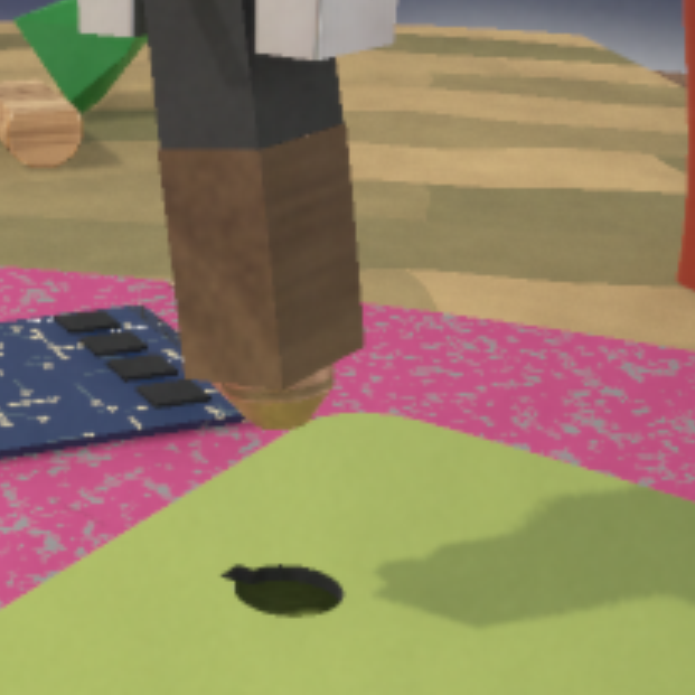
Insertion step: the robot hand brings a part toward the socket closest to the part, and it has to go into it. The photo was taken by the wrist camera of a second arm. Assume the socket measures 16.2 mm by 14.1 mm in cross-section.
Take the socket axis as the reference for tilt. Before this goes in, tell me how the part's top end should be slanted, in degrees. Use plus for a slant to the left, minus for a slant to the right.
-7°

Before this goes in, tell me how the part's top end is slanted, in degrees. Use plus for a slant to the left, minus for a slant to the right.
+7°

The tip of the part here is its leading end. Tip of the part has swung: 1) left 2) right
2

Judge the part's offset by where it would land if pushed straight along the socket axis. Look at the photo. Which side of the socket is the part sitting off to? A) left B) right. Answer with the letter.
A

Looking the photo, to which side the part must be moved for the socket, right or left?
Right

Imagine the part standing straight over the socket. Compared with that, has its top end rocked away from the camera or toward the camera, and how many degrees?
Away from the camera, 3 degrees.

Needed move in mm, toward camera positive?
-4.3 mm

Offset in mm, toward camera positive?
4.3 mm

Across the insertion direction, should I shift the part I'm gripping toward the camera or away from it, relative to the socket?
I should shift it away from the camera.
